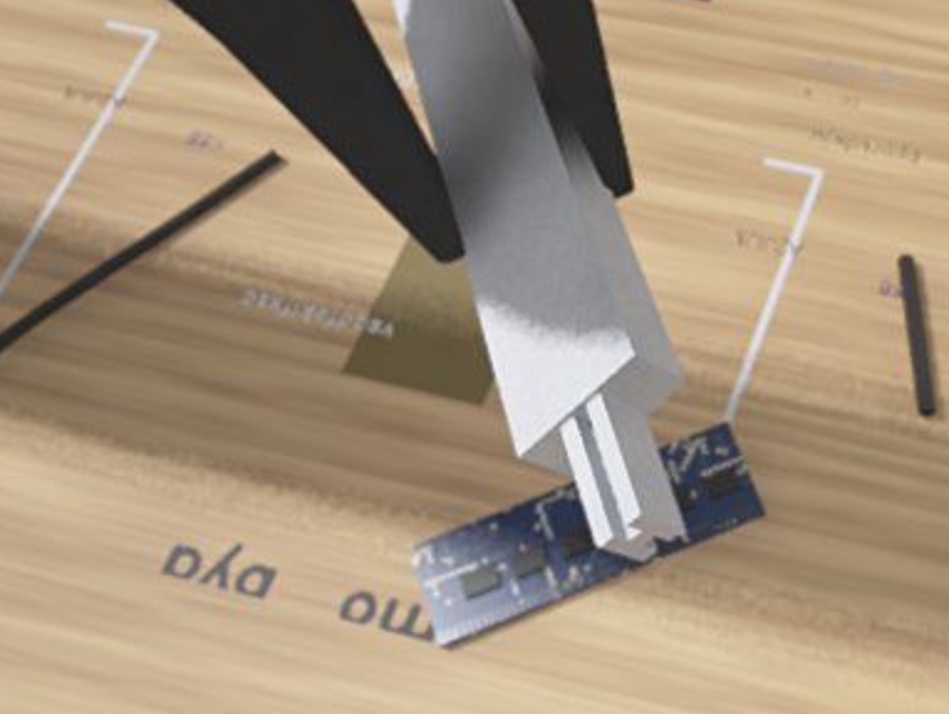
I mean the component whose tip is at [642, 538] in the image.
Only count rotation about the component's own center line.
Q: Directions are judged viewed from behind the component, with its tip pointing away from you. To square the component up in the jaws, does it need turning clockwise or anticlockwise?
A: anticlockwise
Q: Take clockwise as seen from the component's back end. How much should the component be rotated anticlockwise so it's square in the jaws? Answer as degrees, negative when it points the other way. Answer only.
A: 26
